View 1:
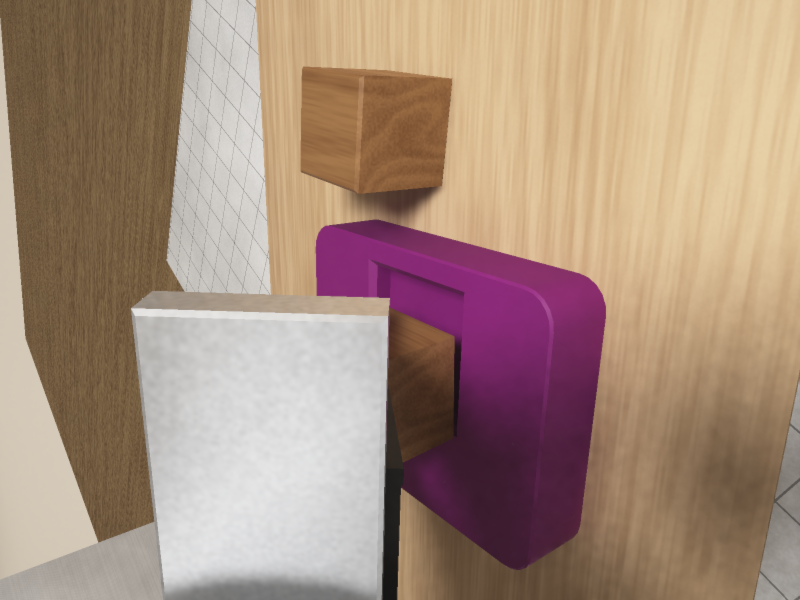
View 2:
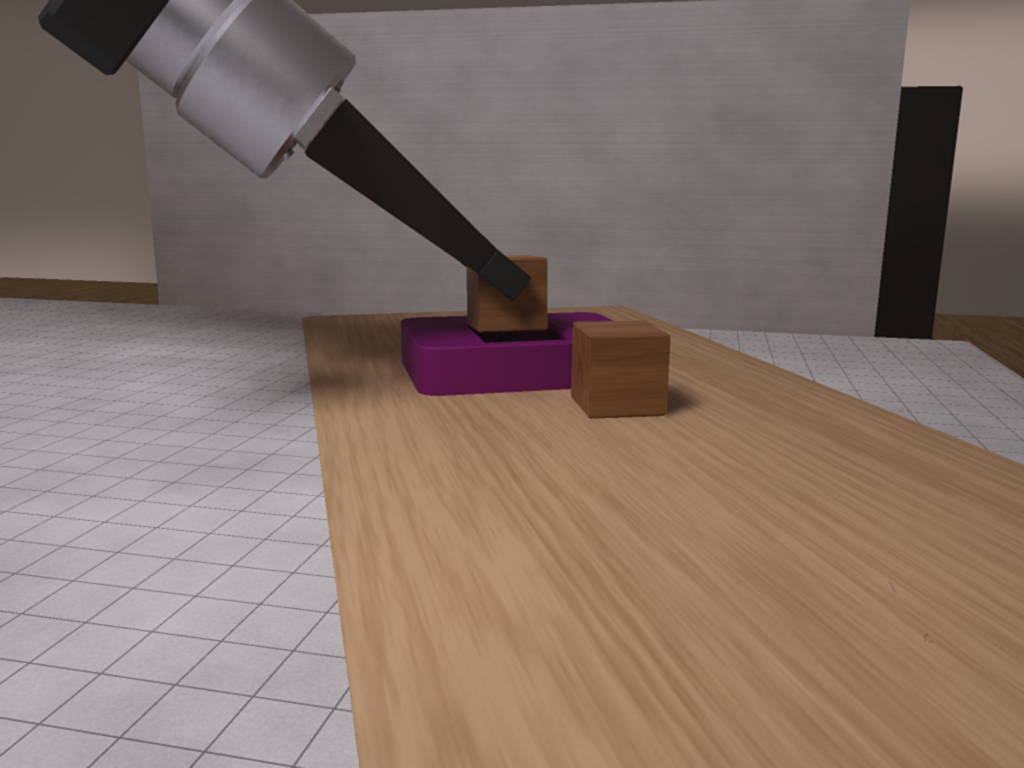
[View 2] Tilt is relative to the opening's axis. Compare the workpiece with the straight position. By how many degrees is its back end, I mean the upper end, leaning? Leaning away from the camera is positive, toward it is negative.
+3°

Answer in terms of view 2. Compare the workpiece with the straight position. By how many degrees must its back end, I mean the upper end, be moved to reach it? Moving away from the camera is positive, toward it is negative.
-3°

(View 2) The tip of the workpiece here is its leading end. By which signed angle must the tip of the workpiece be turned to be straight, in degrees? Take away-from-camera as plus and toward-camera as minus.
+3°

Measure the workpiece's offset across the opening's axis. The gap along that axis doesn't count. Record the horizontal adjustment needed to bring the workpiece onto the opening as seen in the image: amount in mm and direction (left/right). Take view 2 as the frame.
7.0 mm right

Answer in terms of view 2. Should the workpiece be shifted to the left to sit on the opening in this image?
No

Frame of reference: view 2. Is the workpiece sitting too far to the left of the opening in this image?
Yes

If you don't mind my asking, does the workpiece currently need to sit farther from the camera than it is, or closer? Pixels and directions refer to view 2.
closer

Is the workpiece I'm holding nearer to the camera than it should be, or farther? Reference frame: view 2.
It's farther than it should be.
